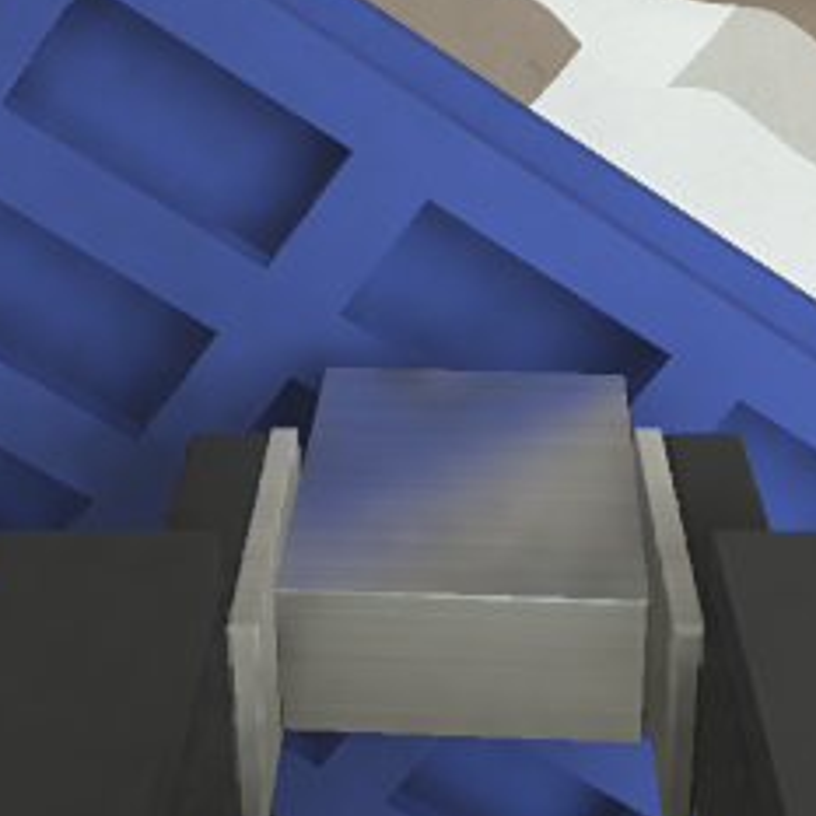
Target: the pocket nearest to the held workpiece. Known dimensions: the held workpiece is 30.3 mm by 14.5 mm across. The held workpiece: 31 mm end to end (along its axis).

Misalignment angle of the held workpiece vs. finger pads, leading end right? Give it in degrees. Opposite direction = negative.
3
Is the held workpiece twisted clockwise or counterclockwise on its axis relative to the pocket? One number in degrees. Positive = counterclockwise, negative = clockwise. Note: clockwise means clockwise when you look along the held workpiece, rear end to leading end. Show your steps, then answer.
Across its leading end, its midline runs from (329, 425) to (621, 434)
Matched to the pocket, that would run from (354, 353) to (591, 504)
So it's rolled about 35° counterclockwise
Answer: 35
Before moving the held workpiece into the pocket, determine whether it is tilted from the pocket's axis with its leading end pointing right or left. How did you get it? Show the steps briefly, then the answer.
Leading end at (474, 429)
30 mm back along its center line: (460, 659)
If it were straight, that would be at (477, 652)
The difference has a component of 17.1 px left
At about 12.15 px/mm, that's 17.1 / 12.15 = 1.4 mm
Its rear end leans asin(1.4 / 30) = 3° that way, so its leading end points right
Answer: Right
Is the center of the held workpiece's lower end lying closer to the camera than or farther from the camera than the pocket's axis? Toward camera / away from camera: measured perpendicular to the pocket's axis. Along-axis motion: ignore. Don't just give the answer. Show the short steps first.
Leading end at (474, 429), pocket at (506, 335)
Gap along the axis ≈ 9.4 mm
Pushed straight in, it lands at (474, 378)
Its miss has a component of 41.7 px farther from the camera
Scale that way ≈ 8.01 px/mm
Offset = 41.7 / 8.01 = 5.2 mm
Answer: Farther
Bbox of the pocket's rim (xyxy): [338, 198, 672, 463]
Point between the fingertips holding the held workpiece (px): (465, 510)
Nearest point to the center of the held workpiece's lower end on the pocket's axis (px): (509, 384)
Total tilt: 3°
